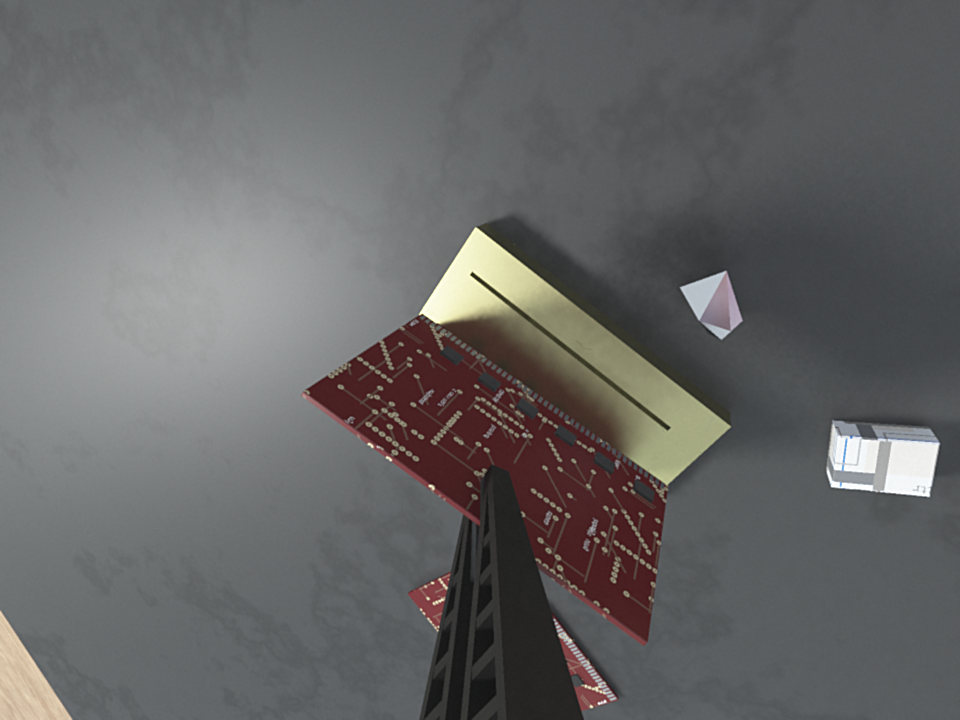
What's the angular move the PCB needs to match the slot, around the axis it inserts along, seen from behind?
4 degrees clockwise
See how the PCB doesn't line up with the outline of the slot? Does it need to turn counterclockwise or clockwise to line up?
clockwise
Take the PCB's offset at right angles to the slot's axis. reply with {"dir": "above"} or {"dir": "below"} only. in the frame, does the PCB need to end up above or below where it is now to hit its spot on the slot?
{"dir": "above"}
